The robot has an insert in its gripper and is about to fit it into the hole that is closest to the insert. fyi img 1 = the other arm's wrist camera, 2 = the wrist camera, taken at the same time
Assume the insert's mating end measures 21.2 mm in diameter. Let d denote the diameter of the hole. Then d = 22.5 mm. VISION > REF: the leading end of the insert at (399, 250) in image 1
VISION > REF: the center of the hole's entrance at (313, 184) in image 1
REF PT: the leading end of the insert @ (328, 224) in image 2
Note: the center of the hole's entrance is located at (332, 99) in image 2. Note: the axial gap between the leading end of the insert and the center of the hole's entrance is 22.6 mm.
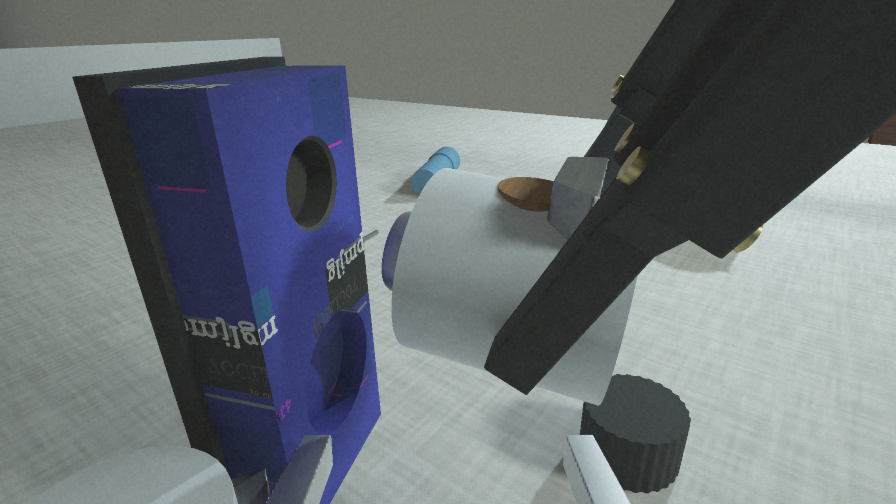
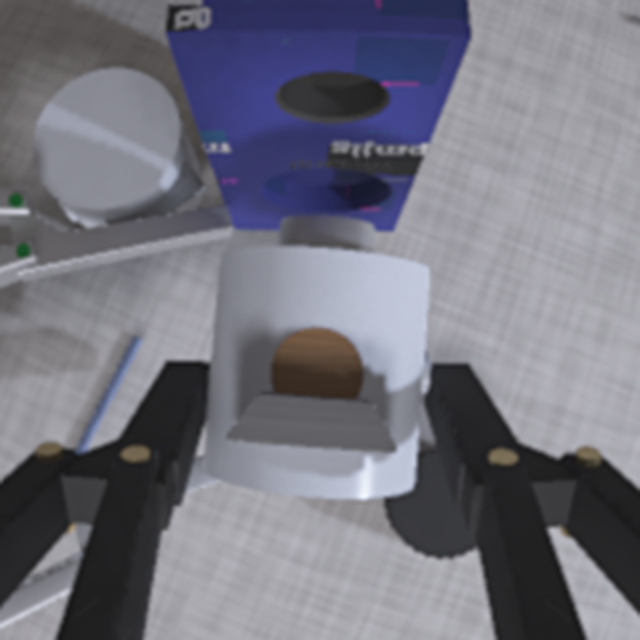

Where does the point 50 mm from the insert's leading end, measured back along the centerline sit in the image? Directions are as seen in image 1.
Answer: (596, 298)
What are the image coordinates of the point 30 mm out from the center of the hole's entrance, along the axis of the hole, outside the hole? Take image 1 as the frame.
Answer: (424, 191)
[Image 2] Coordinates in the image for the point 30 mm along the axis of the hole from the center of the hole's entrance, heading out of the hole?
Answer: (332, 236)
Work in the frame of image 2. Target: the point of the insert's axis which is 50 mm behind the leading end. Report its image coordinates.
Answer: (310, 451)
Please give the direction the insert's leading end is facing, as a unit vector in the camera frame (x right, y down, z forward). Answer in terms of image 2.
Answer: [0.08, -0.99, 0.12]
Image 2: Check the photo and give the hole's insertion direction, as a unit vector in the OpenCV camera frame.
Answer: [0.01, -0.97, 0.23]
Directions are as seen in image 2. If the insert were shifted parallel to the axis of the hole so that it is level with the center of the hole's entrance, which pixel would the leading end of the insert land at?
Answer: (328, 130)
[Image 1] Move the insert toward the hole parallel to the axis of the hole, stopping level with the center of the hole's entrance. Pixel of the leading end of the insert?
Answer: (320, 242)
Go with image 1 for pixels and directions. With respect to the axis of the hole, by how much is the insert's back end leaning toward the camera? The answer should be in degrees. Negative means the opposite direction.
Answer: 1
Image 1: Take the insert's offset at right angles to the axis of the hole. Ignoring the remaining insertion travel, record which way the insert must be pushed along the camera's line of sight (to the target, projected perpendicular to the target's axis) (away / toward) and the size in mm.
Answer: Toward, 5.7 mm
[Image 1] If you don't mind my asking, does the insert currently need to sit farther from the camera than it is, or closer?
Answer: closer
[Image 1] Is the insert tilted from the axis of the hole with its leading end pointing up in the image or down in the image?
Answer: Up
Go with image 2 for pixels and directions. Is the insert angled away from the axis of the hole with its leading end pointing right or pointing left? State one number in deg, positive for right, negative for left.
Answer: 4
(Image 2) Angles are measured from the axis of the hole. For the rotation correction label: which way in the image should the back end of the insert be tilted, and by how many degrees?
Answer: Right, 4°
